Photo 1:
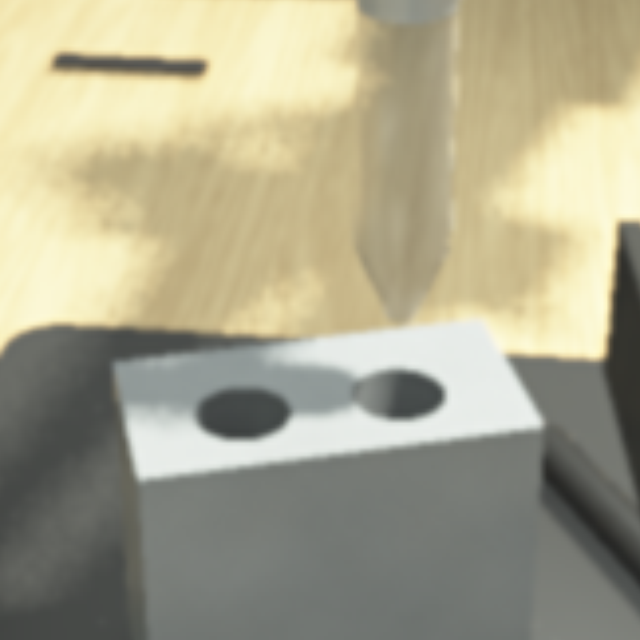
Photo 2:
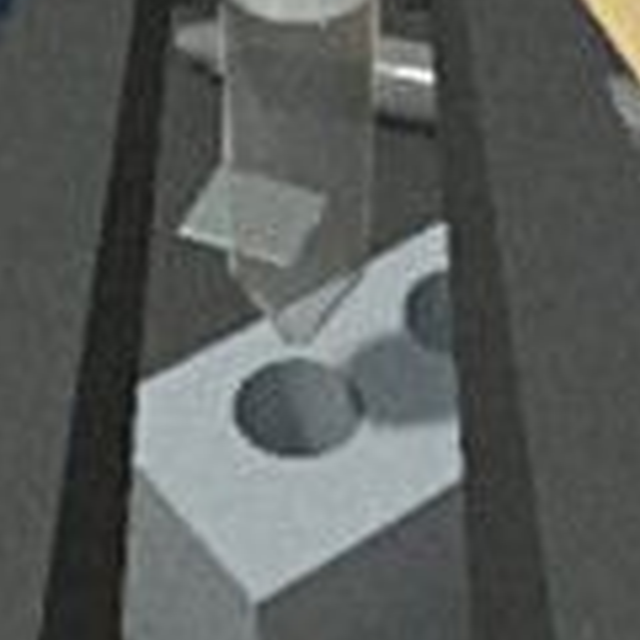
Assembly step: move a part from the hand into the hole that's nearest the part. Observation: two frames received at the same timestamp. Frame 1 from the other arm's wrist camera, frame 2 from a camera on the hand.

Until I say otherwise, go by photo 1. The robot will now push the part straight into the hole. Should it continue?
Yes. It's lined up and straight, so slide it straight in.
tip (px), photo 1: (400, 318)
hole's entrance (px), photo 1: (399, 394)
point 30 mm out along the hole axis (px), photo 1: (402, 228)
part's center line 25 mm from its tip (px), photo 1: (403, 175)
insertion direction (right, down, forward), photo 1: [0.00, 0.89, 0.45]
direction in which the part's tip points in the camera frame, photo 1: [0.00, 0.89, 0.45]
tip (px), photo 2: (298, 334)
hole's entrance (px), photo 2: (297, 407)
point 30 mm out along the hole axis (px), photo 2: (298, 236)
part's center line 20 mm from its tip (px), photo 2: (298, 212)
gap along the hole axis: 13.9 mm
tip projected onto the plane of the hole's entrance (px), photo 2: (297, 408)
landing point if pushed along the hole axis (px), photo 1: (399, 393)
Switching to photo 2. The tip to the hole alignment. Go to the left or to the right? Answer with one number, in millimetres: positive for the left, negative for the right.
0.0
